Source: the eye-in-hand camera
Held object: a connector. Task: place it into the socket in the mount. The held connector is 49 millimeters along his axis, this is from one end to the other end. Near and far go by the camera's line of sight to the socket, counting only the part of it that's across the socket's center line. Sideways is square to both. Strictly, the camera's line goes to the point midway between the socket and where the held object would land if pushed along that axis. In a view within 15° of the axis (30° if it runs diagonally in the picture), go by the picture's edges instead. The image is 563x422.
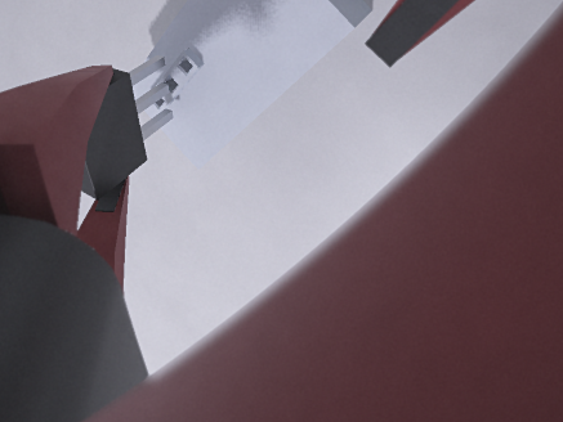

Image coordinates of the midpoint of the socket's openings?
(170, 84)
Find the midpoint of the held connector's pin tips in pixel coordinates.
(165, 87)
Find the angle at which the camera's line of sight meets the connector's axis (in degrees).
52°
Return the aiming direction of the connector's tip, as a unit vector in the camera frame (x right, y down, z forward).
[0.54, -0.50, 0.68]
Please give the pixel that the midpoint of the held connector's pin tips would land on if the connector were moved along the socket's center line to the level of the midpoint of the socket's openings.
(170, 84)
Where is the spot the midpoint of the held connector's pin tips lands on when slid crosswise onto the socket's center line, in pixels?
(165, 87)
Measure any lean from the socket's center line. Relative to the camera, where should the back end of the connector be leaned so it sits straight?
Toward the camera
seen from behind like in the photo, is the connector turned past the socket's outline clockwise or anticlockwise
anticlockwise
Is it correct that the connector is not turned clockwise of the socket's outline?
Yes
